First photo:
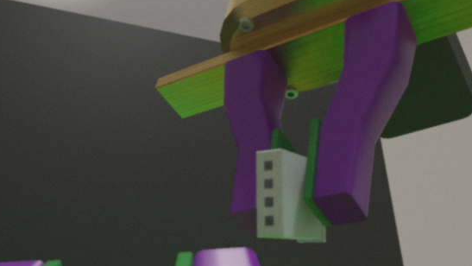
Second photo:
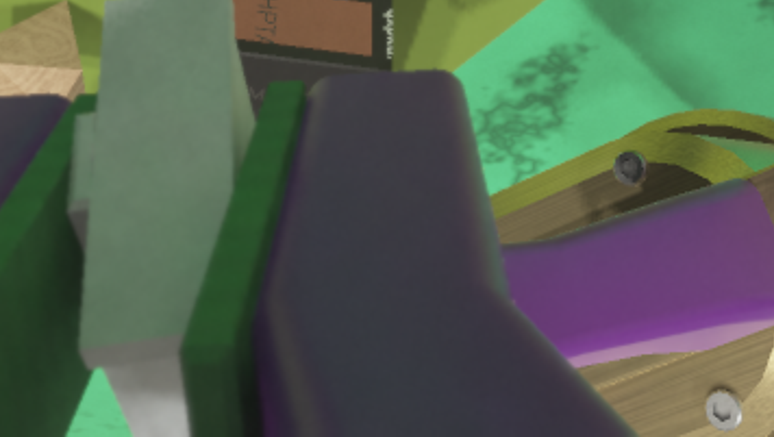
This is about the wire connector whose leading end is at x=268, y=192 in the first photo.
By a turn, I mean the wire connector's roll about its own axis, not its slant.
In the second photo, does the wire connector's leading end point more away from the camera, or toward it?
Away
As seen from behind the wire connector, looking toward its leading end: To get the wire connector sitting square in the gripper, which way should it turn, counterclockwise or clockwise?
Clockwise
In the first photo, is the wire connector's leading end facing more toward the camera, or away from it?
Toward
